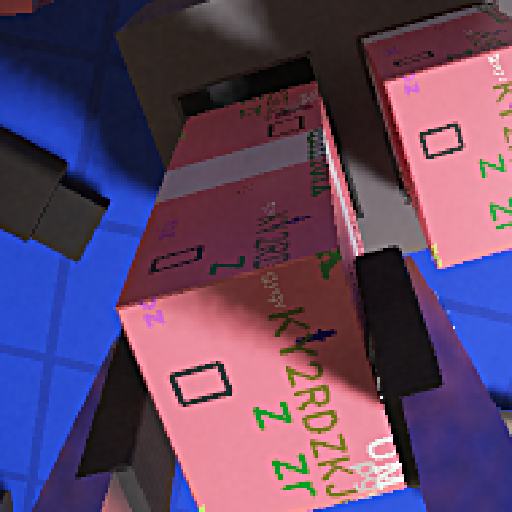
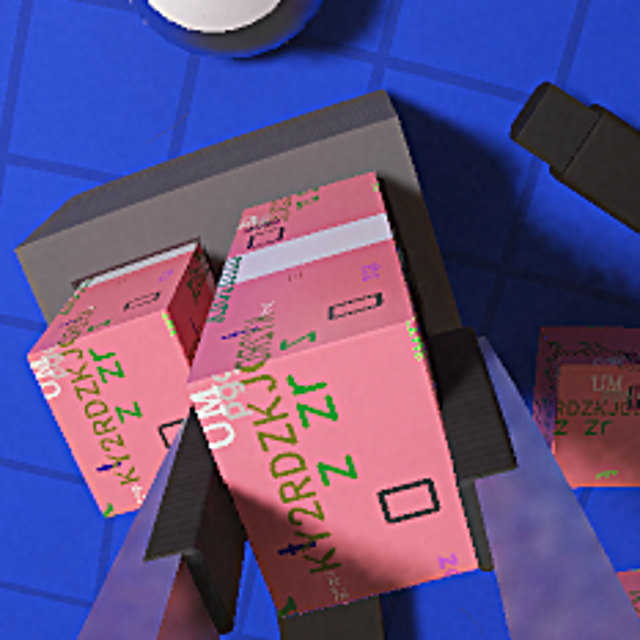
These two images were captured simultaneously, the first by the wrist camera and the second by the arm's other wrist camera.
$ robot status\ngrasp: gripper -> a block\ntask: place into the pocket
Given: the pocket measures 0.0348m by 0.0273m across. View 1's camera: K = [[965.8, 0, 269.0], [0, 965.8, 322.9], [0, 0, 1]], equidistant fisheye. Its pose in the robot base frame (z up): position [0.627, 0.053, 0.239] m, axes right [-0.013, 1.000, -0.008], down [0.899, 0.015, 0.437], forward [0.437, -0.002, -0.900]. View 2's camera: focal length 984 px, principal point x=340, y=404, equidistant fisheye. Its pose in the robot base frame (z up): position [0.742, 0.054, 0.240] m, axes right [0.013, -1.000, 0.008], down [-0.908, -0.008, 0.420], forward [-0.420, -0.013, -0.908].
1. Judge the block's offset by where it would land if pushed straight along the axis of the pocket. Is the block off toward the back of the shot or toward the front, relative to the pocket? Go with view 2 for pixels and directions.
Toward the front

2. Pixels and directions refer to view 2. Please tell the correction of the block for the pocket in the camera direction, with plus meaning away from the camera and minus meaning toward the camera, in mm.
+3.7 mm

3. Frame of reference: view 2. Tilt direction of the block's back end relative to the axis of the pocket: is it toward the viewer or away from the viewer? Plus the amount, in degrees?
toward, 1°

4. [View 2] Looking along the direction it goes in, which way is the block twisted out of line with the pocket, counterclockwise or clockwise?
It's twisted 2° clockwise out of line.

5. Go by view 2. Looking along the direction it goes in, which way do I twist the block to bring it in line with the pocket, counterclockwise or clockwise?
Twist it 2° counterclockwise.

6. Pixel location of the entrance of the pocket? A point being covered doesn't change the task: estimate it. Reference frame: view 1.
x=269, y=156

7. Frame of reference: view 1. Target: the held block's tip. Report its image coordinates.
x=276, y=177

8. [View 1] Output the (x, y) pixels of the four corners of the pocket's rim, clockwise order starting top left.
x=177, y=98, x=308, y=56, x=358, y=214, x=233, y=251

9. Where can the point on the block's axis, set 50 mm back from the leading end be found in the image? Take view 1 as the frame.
x=272, y=276

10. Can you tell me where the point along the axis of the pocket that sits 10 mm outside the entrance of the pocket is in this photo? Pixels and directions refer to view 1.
x=269, y=171

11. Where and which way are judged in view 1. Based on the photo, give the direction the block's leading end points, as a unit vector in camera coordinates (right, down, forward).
[0.02, -0.45, 0.90]

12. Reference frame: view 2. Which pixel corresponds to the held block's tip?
x=333, y=269

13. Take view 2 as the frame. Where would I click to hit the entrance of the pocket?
x=340, y=283

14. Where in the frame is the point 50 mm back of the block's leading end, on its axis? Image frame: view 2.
x=337, y=362

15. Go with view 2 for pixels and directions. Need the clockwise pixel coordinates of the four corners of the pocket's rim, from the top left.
x=247, y=225, x=379, y=183, x=429, y=339, x=304, y=377

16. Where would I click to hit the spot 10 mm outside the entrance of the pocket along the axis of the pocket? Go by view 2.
x=340, y=299

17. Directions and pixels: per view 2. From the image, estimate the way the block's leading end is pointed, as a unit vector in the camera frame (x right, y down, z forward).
[-0.02, -0.41, 0.91]

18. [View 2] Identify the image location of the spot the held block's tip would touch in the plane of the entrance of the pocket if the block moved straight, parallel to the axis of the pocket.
x=333, y=266

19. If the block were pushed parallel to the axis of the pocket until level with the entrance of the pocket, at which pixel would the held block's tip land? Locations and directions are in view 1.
x=276, y=173

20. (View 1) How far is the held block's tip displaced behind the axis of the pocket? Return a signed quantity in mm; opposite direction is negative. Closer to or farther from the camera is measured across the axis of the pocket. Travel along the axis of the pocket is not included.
3.6
